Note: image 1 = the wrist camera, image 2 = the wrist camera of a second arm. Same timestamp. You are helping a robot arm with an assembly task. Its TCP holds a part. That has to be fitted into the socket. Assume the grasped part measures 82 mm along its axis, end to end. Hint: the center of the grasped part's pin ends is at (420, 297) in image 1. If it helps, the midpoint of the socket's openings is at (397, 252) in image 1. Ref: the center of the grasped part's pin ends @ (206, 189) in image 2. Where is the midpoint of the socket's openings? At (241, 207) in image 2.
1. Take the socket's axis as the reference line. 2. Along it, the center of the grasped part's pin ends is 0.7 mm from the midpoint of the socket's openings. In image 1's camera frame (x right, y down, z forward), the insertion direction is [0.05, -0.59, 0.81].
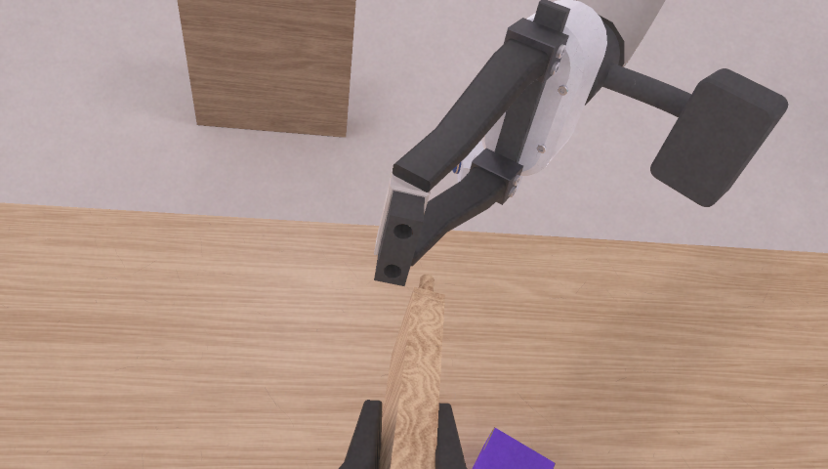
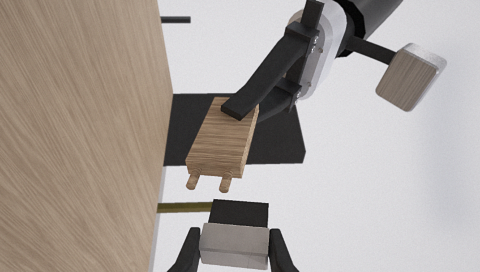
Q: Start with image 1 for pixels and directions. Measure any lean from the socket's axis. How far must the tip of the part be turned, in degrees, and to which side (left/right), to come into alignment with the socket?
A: 2 degrees, left

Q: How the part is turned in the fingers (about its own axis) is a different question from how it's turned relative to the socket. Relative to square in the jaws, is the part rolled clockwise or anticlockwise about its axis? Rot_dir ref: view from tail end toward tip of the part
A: Clockwise

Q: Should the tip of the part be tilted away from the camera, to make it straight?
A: No

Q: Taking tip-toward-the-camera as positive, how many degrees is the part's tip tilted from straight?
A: -3 degrees

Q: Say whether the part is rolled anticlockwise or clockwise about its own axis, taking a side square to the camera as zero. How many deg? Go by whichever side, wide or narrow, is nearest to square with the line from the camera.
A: Clockwise, 10°

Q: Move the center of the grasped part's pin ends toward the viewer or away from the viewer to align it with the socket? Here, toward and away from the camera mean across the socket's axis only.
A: Toward

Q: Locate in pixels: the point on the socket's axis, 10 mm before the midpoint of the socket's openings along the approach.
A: (395, 271)

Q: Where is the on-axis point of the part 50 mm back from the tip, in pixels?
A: (408, 406)

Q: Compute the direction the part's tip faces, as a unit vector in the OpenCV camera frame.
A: [0.08, -0.54, 0.84]

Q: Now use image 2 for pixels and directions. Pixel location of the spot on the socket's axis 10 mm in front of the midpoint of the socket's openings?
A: (243, 192)

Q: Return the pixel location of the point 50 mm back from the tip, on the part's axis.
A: (227, 131)

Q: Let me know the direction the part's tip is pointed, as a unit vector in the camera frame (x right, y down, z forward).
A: [-0.19, 0.61, -0.77]

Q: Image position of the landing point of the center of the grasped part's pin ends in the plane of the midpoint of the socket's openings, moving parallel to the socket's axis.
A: (206, 190)

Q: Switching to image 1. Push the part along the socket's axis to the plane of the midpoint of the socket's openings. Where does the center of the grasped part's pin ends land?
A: (420, 296)

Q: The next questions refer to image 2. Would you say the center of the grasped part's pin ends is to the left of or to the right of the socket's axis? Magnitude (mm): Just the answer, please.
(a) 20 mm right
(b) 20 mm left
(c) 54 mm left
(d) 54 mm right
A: b

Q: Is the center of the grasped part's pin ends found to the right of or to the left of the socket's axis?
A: Left
